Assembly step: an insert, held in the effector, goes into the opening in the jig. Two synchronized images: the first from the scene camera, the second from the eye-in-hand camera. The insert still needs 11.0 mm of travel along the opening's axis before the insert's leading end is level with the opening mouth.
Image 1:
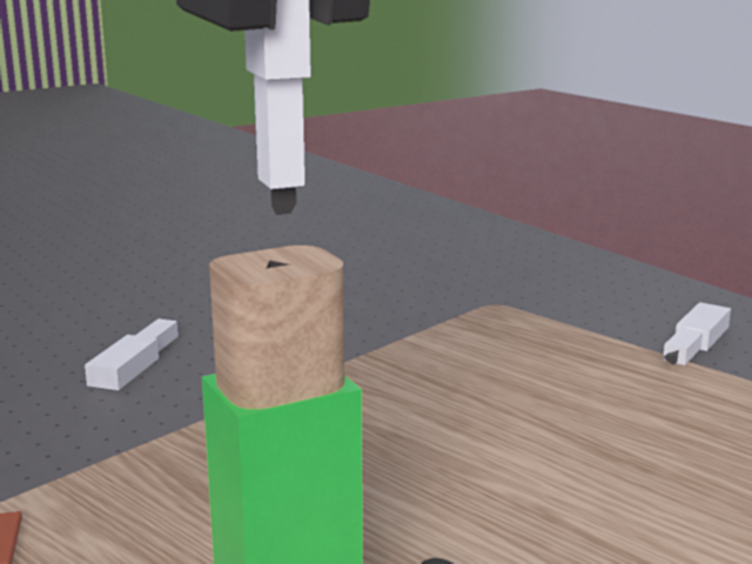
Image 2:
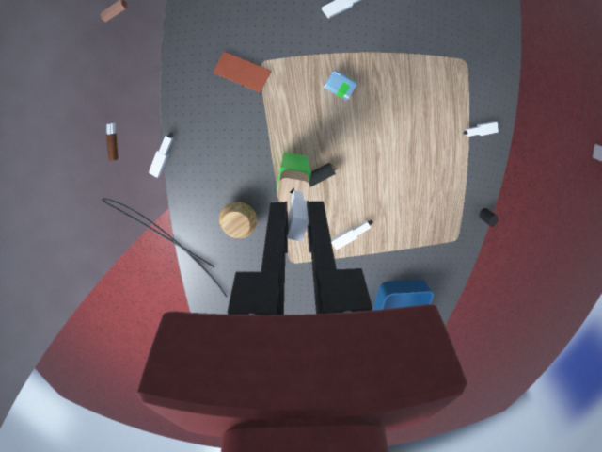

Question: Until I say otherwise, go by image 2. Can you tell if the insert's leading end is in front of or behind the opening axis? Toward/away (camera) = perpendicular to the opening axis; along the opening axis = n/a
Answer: in front

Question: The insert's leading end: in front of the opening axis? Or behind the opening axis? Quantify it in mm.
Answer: in front, 1.7 mm

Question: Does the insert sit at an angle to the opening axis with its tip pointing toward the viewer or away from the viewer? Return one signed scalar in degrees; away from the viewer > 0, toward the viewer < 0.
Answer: 0

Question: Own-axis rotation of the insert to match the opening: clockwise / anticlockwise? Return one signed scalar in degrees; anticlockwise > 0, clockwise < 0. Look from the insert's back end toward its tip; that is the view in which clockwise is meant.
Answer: +6

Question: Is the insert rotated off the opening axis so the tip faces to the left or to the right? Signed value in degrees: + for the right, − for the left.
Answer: 0
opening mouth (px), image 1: (275, 264)
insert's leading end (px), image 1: (282, 213)
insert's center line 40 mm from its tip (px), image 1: (276, 32)
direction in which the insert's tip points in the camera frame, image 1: [0.00, 0.94, 0.33]
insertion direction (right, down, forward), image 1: [0.00, 0.94, 0.33]
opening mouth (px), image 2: (292, 191)
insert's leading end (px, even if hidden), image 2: (296, 193)
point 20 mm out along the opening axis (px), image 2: (292, 199)
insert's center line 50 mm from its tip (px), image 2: (297, 218)
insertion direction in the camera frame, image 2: [-0.02, -0.44, 0.90]
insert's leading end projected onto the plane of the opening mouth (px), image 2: (296, 189)
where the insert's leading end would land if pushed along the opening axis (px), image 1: (283, 259)
